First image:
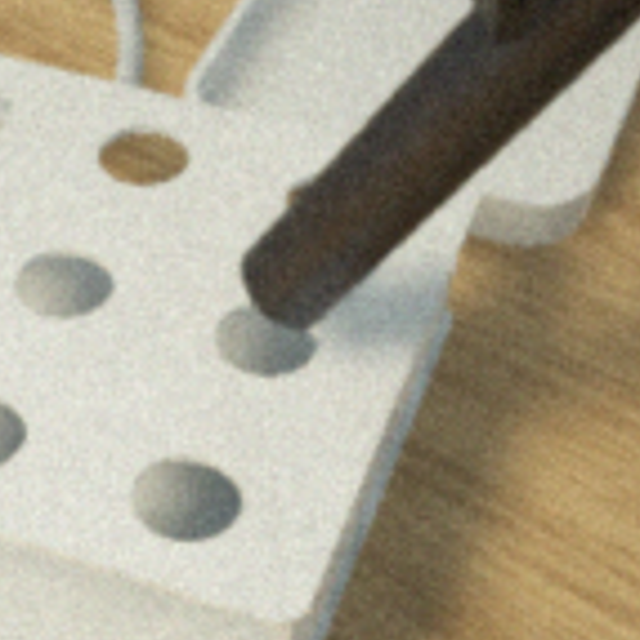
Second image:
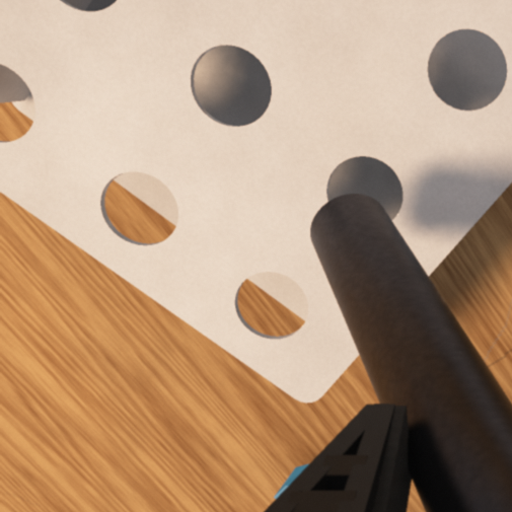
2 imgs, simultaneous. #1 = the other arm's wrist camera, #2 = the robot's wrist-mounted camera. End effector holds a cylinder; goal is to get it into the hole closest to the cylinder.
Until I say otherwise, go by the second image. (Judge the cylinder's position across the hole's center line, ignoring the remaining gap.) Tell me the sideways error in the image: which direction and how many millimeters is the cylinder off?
Left, 0.9 mm
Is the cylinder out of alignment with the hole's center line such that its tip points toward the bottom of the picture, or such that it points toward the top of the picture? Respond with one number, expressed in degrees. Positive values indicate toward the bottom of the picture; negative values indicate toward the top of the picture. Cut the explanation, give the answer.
-15
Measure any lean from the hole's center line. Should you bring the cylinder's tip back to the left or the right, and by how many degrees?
The right, 26°
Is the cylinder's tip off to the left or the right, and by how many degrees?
The left, 26°
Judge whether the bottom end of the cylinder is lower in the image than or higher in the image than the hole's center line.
lower
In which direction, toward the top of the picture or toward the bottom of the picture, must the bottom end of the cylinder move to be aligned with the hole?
up
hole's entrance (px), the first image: (266, 338)
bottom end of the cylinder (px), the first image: (276, 293)
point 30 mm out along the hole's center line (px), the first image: (280, 203)
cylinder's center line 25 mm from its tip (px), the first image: (369, 199)
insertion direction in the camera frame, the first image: [0.03, 0.56, 0.83]
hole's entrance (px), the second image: (364, 193)
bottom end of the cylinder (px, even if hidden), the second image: (347, 224)
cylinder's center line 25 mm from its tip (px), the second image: (380, 285)
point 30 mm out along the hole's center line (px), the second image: (332, 226)
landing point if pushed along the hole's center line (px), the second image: (362, 209)
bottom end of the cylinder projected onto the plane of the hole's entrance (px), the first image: (269, 354)
